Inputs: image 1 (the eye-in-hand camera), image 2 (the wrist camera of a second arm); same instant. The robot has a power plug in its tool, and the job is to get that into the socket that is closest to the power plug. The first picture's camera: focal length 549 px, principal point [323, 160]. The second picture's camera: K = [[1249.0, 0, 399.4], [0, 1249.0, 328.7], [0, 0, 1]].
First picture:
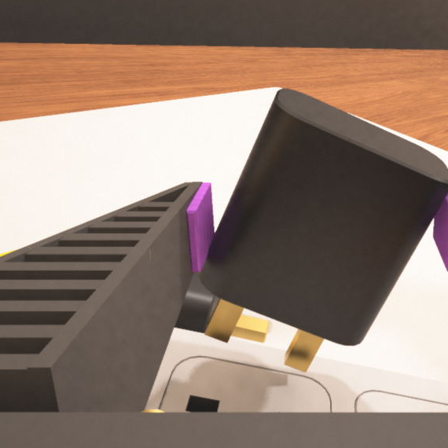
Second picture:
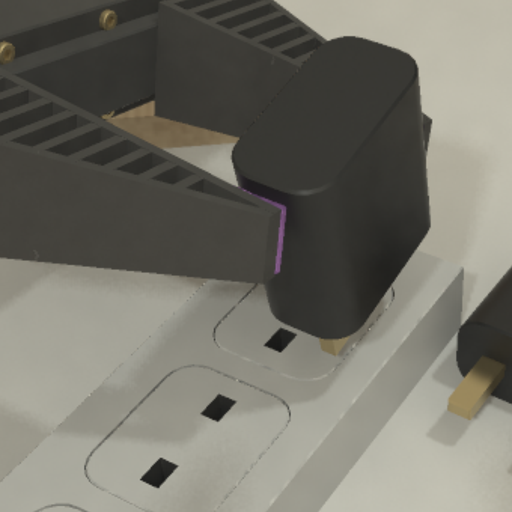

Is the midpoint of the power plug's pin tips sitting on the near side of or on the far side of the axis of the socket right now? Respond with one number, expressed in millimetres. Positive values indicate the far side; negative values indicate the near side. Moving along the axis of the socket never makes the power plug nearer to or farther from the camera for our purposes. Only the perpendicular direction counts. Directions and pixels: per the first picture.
15
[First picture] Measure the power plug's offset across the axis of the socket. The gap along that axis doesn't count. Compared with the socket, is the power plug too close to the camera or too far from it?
Too far
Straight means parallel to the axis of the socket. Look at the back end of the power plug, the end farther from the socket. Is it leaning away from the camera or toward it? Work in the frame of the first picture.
Away
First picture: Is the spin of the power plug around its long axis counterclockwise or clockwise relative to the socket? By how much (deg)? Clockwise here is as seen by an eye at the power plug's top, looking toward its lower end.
0 degrees
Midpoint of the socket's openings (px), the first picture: [248, 414]
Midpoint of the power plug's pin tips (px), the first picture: [255, 350]
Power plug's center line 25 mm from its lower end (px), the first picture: [294, 273]
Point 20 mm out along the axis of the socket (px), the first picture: [265, 347]
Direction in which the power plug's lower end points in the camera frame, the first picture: [-0.42, 0.86, 0.30]
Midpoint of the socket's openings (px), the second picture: [305, 313]
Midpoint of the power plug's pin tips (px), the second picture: [359, 311]
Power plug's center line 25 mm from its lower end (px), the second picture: [348, 242]
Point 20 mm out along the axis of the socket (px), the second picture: [301, 250]
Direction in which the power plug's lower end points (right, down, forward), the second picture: [0.07, 0.60, 0.80]
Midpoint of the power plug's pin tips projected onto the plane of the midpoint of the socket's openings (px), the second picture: [360, 330]
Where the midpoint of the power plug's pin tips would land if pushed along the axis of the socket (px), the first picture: [251, 369]
